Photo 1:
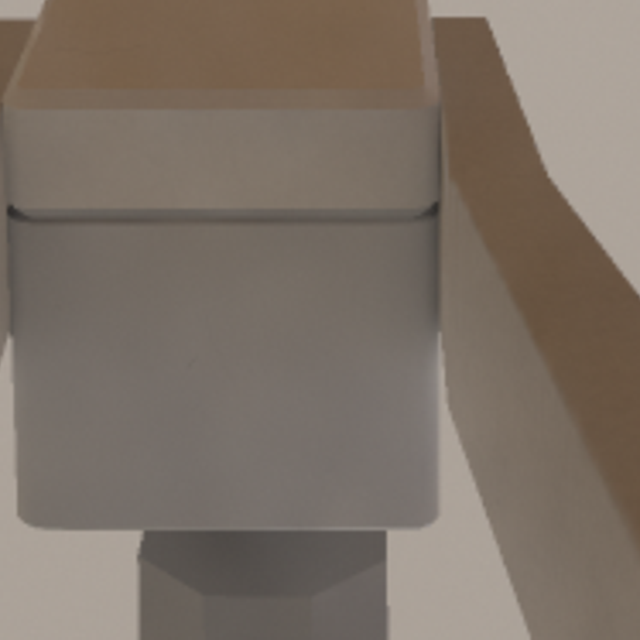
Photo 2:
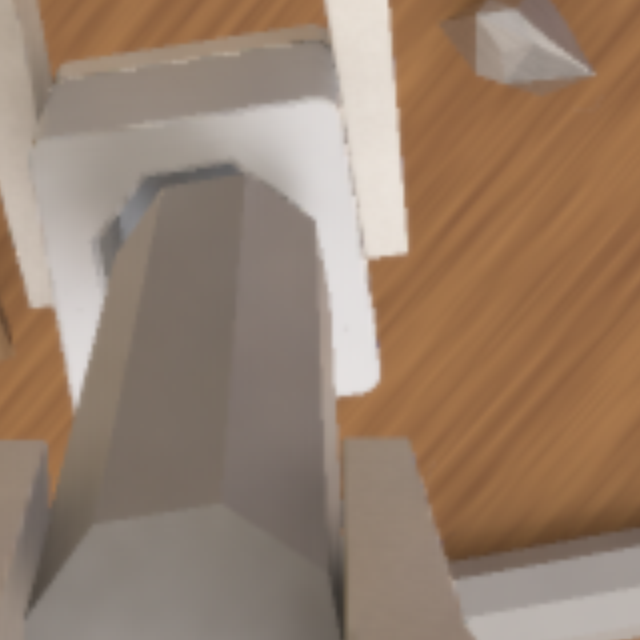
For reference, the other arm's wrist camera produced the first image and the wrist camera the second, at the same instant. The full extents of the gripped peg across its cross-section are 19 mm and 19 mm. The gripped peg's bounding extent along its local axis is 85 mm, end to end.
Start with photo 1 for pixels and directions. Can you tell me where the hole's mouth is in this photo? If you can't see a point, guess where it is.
[236, 426]

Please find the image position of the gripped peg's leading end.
[264, 531]

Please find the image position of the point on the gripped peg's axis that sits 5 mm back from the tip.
[265, 591]

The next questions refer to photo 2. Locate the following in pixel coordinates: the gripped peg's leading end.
[223, 277]

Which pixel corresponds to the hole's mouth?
[205, 268]

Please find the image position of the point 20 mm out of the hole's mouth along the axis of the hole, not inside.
[199, 338]

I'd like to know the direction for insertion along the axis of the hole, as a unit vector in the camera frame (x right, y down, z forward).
[0.03, -0.24, 0.97]

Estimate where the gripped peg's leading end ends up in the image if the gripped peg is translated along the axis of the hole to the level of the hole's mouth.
[224, 250]

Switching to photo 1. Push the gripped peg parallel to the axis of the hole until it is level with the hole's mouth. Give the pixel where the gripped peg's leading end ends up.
[263, 435]

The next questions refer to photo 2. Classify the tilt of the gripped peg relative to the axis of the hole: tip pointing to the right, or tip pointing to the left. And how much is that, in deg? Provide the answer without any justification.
right, 1 degree

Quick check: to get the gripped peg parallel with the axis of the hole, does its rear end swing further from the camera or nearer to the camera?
further

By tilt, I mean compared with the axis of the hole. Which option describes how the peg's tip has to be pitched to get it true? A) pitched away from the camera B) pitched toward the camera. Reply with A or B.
B

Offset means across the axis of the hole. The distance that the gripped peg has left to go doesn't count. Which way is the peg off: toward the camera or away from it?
Toward the camera, 1.9 mm.

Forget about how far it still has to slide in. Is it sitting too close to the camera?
Yes
